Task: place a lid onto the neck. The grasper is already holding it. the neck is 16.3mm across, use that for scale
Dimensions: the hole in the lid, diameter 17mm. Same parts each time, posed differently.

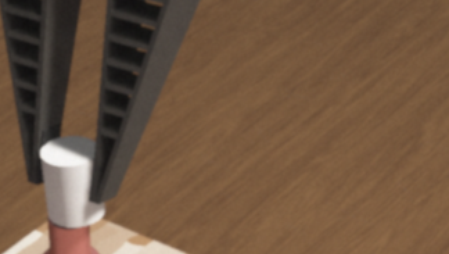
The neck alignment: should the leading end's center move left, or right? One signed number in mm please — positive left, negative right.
3.2
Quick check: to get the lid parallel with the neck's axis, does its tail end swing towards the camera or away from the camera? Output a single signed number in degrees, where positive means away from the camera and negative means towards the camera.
-2
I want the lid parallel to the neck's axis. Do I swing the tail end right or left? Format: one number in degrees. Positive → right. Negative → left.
3
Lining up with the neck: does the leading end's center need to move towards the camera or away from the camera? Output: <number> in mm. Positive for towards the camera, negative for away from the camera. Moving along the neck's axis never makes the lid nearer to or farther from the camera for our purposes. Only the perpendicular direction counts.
-2.0
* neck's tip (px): (68, 216)
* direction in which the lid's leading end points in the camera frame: [0.01, 0.81, 0.59]
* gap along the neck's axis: 3.4 mm

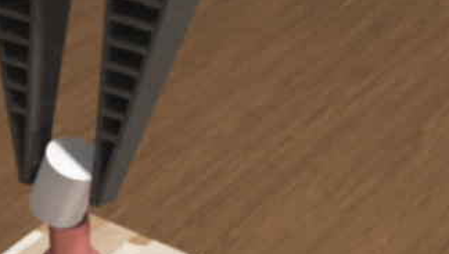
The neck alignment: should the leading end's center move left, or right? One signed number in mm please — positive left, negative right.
-4.5
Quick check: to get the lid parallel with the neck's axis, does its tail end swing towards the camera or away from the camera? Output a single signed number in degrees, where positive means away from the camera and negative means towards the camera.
12
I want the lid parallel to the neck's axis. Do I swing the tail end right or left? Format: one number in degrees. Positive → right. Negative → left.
-17
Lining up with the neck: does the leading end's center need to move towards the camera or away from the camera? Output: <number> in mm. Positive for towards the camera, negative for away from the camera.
1.2
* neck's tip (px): (68, 216)
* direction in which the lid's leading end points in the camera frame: [-0.36, 0.63, 0.68]
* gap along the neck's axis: 4.0 mm

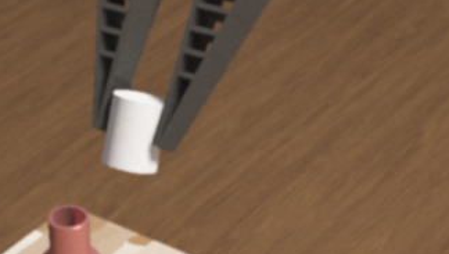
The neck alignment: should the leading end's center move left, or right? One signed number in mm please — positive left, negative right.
24.1
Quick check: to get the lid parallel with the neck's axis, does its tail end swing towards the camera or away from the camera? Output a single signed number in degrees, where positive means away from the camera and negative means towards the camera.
-21
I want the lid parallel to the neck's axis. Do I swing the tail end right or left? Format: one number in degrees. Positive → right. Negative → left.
-12
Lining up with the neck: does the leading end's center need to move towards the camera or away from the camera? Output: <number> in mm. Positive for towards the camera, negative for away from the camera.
15.5
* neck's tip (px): (68, 216)
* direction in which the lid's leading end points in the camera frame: [-0.21, 0.94, 0.26]
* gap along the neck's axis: 12.6 mm

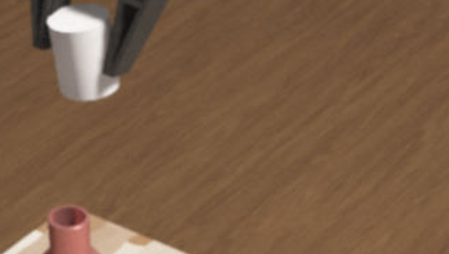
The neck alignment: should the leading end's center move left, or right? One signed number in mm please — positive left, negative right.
10.2
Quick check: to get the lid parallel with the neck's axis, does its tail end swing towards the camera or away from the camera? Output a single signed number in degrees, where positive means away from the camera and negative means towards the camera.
-2
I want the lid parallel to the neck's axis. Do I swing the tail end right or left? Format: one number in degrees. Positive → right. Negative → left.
7
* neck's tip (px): (68, 216)
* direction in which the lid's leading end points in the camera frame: [0.07, 0.80, 0.60]
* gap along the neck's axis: 58.0 mm

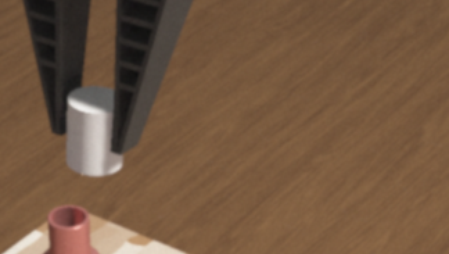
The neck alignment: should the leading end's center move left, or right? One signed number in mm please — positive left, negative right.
11.0
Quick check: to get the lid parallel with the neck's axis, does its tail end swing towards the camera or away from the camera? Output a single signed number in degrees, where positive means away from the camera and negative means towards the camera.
-2
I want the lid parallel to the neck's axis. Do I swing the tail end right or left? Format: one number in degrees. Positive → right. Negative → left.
-4
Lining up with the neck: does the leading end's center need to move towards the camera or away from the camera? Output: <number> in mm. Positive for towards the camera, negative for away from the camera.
16.2
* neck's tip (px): (68, 216)
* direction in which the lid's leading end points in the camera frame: [-0.10, 0.82, 0.57]
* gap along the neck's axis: 14.3 mm

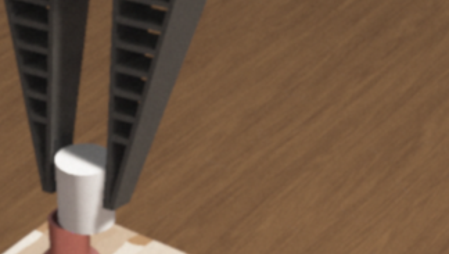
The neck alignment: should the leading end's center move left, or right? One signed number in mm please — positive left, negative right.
7.1
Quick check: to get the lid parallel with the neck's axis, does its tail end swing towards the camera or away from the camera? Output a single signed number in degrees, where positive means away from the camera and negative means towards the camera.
0
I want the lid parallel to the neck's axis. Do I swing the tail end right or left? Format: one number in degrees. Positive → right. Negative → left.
0
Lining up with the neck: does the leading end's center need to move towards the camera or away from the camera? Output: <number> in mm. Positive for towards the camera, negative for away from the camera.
-2.1
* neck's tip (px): (68, 216)
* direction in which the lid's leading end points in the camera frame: [-0.04, 0.79, 0.61]
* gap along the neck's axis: 0.1 mm

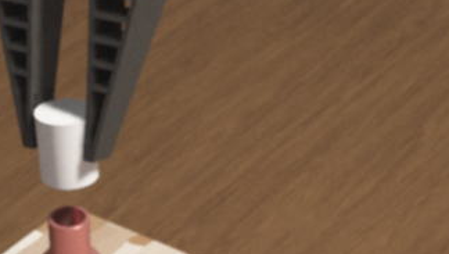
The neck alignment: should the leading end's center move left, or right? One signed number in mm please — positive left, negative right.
1.4
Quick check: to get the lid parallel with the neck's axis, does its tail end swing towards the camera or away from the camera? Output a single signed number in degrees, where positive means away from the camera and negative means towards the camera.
-5
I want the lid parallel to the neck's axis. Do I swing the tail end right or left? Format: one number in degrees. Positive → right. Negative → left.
2
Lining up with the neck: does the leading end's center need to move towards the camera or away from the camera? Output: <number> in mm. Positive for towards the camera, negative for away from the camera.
4.8
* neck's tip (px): (68, 216)
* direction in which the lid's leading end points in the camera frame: [0.01, 0.84, 0.55]
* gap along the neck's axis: 15.7 mm

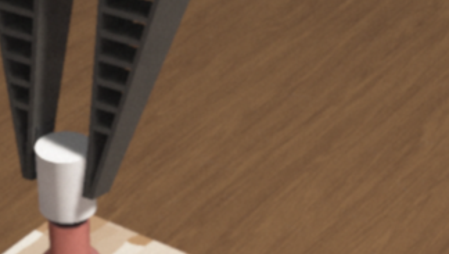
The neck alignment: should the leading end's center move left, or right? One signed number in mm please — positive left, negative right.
0.0
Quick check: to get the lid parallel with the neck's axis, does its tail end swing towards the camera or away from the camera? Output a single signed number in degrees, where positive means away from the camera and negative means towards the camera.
0
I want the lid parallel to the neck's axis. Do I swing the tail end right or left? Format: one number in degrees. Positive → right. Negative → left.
0
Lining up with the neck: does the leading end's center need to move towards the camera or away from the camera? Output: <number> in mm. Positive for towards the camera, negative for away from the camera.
0.0
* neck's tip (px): (68, 216)
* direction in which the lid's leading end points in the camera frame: [-0.04, 0.79, 0.61]
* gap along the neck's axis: 4.5 mm
